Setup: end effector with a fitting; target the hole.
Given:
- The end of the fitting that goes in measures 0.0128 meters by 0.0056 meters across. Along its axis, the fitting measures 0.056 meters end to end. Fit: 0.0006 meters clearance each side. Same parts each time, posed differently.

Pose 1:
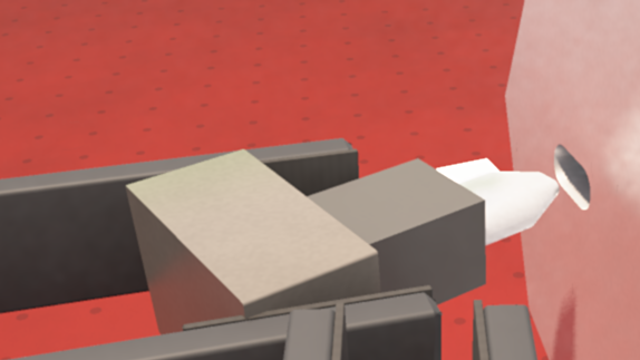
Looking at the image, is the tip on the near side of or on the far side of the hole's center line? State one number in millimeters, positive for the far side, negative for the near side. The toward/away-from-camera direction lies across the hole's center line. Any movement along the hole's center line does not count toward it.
-5
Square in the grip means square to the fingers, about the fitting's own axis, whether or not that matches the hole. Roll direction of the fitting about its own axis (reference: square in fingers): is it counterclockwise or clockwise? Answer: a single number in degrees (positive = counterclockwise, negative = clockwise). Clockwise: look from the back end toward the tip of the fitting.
0
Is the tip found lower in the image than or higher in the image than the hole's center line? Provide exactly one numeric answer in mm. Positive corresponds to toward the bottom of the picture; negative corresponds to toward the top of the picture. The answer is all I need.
0
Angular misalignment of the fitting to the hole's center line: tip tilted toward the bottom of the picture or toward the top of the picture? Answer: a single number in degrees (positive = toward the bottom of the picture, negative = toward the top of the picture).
-10

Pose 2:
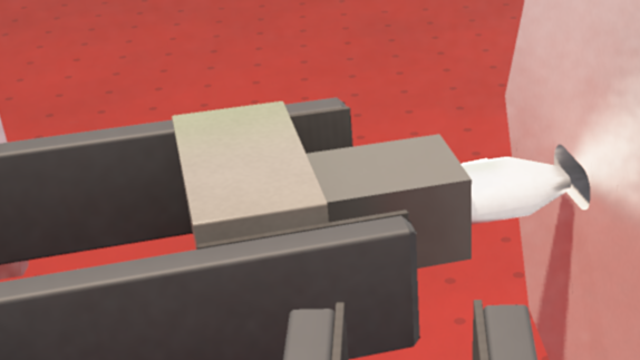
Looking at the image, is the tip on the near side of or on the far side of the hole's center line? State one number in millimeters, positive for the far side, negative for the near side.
0
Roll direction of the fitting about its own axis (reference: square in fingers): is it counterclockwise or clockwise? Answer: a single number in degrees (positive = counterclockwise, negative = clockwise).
0
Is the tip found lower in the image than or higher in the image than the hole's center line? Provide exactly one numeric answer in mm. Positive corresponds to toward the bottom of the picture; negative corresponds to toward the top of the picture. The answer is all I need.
0
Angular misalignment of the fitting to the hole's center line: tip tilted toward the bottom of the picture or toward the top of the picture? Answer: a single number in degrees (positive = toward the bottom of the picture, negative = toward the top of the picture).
0

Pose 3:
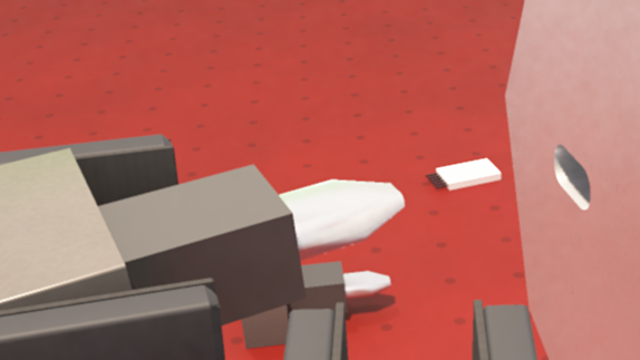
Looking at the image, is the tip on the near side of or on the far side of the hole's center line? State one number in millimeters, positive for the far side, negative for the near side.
-6
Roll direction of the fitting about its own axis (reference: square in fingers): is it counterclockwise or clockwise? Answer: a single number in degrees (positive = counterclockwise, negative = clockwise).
0
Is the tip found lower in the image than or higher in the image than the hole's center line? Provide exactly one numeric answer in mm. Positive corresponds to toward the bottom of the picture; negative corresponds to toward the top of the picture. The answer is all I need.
-1
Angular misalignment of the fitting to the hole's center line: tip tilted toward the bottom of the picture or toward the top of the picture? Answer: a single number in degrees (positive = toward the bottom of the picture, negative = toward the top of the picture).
-7

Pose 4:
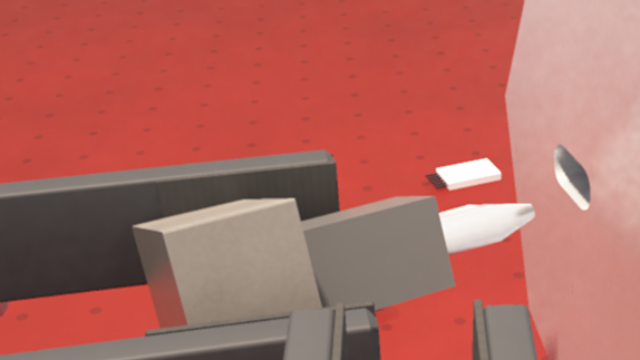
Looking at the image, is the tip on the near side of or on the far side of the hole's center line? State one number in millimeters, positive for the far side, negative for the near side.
3
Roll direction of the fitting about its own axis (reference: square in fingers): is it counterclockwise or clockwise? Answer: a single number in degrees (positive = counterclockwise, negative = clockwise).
26
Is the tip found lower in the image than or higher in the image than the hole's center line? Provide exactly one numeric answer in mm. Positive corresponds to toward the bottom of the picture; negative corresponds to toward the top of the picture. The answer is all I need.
4
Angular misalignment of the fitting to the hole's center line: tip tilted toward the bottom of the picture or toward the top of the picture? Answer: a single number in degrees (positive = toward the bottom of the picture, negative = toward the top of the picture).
-5

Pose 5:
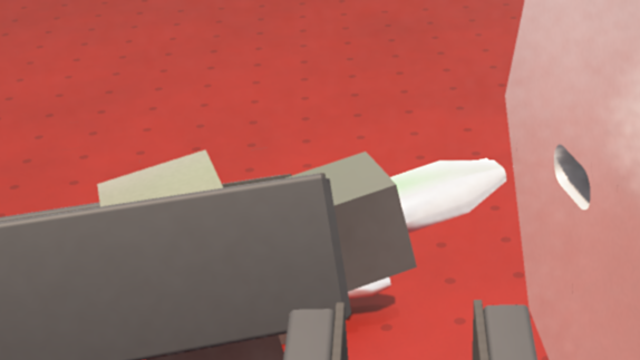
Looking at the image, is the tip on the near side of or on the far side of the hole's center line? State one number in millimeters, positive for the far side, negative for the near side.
-1
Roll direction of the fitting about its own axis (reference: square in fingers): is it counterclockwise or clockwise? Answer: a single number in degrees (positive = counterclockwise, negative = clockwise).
-19
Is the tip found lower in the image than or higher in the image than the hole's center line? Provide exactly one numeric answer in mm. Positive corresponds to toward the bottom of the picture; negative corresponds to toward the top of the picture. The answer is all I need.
-3
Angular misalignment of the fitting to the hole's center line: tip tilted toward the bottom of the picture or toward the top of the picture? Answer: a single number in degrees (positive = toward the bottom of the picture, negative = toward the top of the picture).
-10

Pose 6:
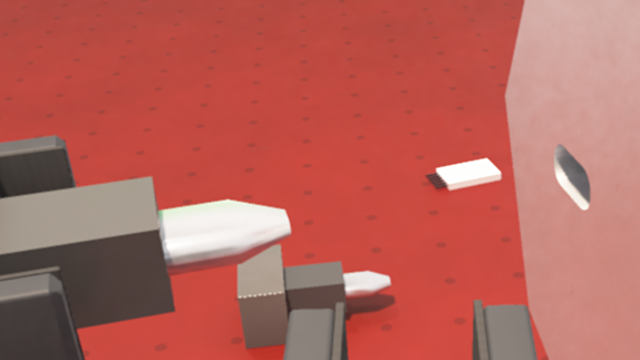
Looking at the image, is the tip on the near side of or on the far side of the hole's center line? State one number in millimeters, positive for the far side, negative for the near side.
0
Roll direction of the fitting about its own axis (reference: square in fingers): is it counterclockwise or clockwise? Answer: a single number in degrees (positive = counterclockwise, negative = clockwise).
0
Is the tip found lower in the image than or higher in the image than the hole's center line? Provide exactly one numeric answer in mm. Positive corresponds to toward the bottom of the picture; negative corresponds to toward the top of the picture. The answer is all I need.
0
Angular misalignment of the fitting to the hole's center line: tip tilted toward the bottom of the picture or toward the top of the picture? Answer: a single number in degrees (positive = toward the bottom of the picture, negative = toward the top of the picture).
0

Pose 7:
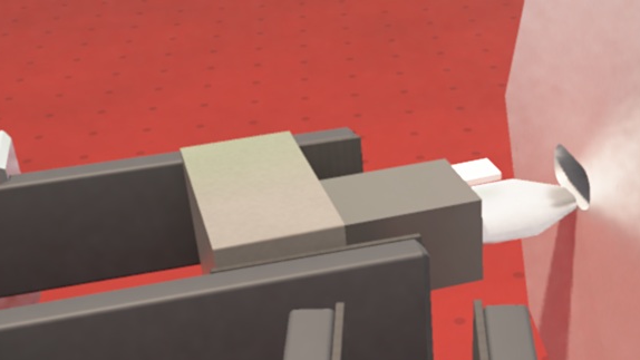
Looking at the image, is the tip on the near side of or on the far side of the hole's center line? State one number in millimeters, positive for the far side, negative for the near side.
2
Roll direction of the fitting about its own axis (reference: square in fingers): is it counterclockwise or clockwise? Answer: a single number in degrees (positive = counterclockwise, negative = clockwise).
0
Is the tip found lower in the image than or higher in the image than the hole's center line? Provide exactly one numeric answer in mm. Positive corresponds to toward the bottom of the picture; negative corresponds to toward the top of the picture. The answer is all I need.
3
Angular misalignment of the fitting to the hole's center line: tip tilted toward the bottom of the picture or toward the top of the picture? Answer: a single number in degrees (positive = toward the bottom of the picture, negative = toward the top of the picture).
-1

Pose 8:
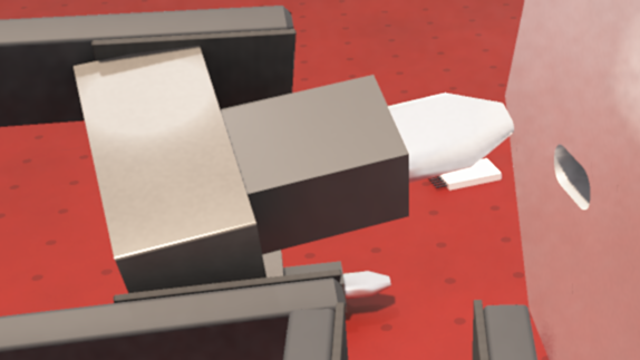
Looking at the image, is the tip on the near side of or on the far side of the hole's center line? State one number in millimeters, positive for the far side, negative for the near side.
-6
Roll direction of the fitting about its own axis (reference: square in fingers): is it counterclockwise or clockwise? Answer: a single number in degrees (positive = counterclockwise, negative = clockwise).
10
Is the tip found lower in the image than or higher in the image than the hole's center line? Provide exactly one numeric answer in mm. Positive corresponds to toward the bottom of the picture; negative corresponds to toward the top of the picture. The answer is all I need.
-10
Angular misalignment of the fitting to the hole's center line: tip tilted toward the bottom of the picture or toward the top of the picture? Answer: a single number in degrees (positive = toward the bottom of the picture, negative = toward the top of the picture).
-5
